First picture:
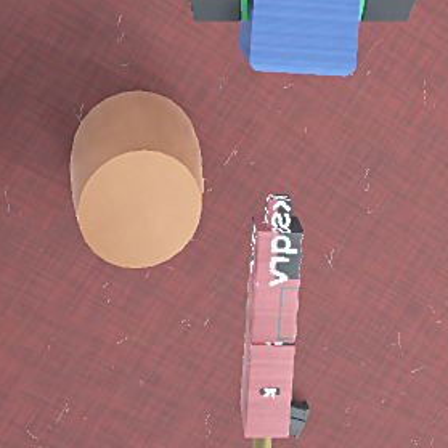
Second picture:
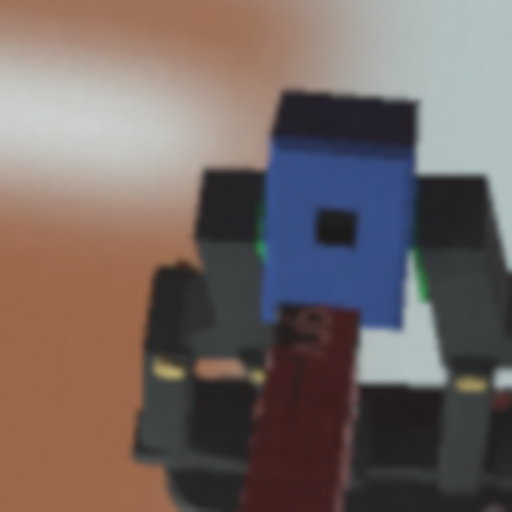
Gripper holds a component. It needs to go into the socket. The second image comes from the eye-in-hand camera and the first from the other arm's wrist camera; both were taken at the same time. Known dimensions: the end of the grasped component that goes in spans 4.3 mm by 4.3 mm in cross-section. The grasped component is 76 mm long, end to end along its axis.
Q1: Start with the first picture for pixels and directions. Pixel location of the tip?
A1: (279, 197)
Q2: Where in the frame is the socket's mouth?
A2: (290, 63)
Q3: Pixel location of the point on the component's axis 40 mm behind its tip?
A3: (264, 410)
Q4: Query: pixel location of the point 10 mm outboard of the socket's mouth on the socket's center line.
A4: (286, 117)
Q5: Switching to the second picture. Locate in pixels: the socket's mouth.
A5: (336, 228)
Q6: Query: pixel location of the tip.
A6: (321, 319)
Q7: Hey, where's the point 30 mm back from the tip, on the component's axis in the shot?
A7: (296, 489)
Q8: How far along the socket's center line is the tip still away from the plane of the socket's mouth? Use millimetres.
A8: 25.5 mm
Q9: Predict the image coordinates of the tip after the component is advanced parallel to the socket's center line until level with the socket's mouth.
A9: (337, 211)
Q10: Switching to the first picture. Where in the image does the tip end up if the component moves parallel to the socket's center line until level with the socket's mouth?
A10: (288, 62)
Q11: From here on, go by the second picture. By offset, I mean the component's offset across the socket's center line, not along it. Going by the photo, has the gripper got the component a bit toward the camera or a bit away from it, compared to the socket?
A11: A bit toward the camera, 2.3 mm.
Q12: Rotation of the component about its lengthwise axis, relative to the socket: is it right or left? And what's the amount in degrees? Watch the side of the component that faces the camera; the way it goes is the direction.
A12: Can't tell exactly from this view: somewhere between 4 degrees left and 28 degrees right. I'd look again from closer, or from another side.
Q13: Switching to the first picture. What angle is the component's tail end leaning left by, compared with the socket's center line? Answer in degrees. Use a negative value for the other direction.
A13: 0
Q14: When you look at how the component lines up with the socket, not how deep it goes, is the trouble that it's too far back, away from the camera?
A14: Yes
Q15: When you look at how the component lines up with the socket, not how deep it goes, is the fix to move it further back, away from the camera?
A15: No
